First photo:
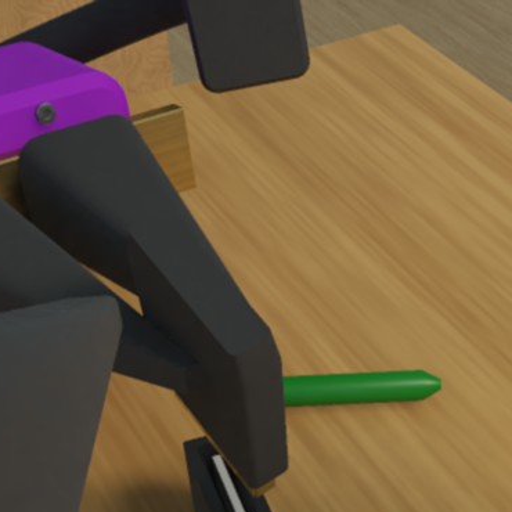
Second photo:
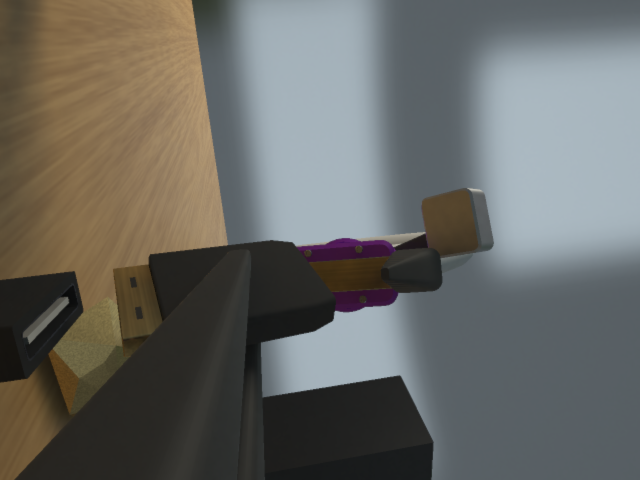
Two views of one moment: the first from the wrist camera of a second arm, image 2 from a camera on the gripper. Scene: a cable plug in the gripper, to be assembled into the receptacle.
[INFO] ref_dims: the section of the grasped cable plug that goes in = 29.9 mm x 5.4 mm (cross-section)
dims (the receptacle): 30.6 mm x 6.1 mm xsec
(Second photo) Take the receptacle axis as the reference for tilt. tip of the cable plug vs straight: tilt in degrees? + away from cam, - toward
-16.4°
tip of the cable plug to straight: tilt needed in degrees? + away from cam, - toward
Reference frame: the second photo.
+16.4°
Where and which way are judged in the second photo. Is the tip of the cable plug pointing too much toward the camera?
Yes
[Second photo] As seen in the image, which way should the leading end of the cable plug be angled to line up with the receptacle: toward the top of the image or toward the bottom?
top
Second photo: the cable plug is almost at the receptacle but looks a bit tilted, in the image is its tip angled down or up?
its tip is angled down.
